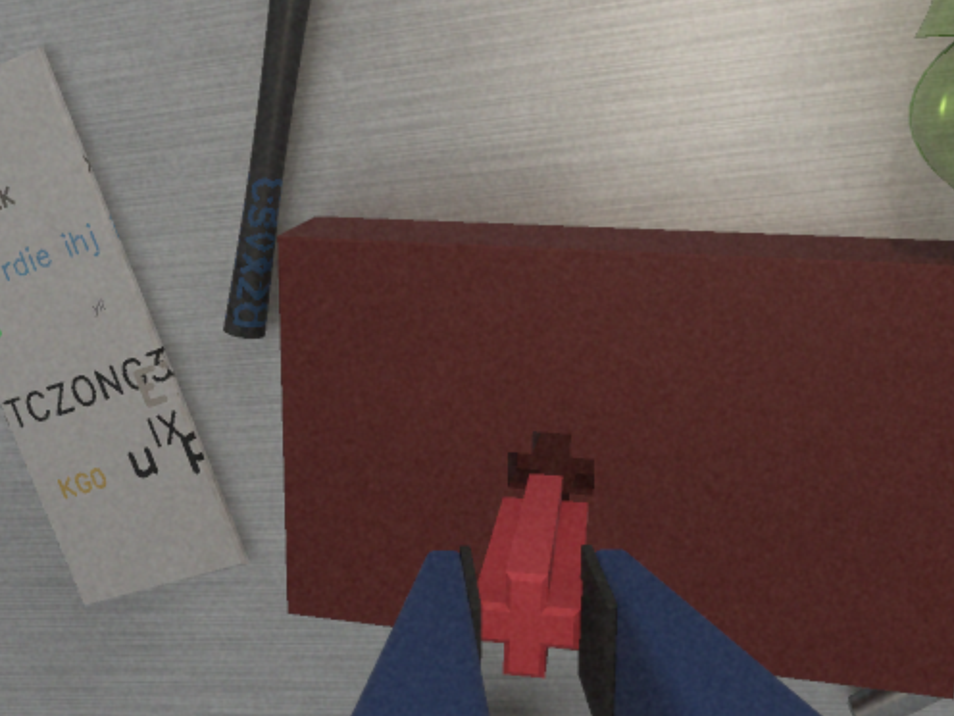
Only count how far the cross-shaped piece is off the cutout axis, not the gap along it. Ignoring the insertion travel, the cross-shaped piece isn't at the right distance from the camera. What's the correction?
Bring it closer to the camera.
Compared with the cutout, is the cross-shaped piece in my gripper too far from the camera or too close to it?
It's too far from the camera.
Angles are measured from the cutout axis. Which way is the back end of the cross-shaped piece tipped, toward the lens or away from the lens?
Toward the lens
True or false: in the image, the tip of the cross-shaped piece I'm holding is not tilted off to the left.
False
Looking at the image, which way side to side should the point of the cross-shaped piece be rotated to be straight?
Right
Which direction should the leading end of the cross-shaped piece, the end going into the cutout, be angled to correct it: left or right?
right
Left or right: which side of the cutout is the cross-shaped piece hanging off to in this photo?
right
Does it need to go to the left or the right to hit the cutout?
left
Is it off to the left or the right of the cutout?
right
